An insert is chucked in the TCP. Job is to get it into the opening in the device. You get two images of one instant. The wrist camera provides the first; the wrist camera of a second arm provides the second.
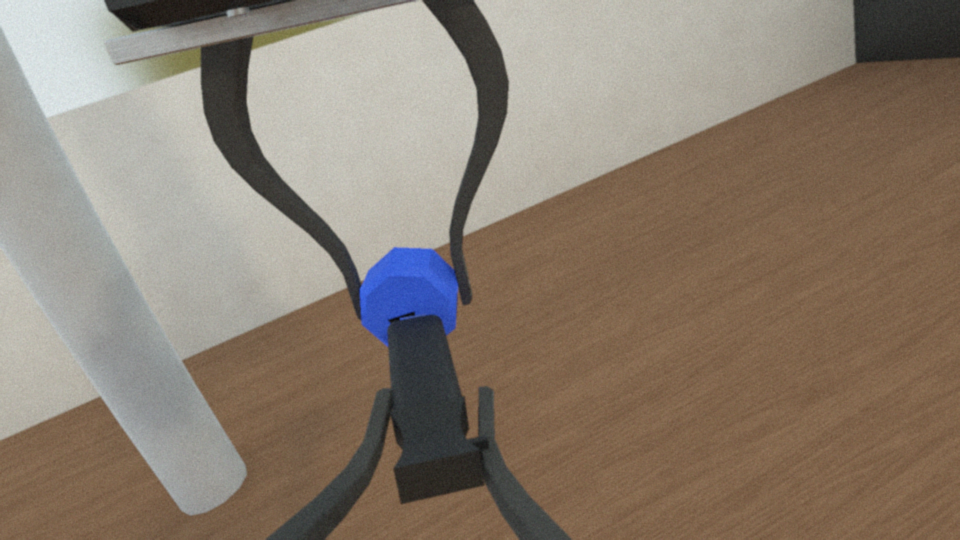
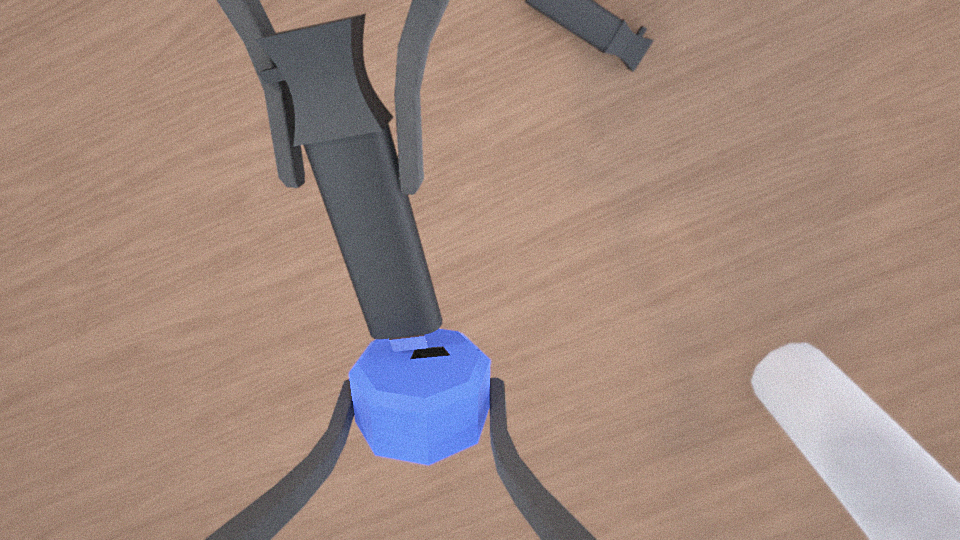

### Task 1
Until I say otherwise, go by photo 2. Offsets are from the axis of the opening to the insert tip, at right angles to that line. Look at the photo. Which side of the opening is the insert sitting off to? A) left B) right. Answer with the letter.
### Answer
A
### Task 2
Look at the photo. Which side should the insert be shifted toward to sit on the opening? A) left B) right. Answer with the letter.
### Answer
B
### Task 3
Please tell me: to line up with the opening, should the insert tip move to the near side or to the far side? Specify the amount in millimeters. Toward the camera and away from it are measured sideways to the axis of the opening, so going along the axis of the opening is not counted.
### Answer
0 mm
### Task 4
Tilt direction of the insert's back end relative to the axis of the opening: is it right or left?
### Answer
left
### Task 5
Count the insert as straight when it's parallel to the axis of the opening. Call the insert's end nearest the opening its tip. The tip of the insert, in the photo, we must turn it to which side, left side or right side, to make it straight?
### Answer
left
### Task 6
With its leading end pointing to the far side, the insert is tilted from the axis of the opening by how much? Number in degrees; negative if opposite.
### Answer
0
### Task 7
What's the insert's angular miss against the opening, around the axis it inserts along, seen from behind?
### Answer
14 degrees clockwise
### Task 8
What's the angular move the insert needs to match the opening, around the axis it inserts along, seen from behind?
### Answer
14 degrees counterclockwise
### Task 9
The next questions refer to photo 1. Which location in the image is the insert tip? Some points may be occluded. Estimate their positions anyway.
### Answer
[413, 320]
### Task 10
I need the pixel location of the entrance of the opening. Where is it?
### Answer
[403, 320]
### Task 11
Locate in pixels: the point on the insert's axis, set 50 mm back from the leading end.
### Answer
[431, 424]
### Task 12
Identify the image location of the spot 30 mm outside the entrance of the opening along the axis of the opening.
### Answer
[388, 381]
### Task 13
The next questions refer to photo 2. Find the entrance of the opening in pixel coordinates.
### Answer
[429, 352]
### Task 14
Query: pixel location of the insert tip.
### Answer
[412, 345]
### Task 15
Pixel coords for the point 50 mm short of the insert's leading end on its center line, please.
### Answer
[342, 123]
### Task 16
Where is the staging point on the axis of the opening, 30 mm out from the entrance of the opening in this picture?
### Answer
[423, 228]
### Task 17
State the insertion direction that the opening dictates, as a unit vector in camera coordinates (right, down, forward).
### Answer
[0.00, 0.89, 0.46]
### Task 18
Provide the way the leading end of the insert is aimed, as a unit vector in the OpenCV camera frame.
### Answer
[0.19, 0.86, 0.47]
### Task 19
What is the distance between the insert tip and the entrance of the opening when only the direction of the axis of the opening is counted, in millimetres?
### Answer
2 mm
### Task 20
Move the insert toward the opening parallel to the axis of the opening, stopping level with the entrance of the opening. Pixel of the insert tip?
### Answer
[412, 354]
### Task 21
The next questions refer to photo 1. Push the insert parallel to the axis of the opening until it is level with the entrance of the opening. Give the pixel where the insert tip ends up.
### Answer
[414, 316]
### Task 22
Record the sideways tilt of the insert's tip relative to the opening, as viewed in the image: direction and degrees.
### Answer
Left, 10°
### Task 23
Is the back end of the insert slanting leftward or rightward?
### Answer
It slants rightward.
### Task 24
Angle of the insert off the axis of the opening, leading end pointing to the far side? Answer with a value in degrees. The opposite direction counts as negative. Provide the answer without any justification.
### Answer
6
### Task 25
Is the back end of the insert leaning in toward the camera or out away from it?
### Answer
toward
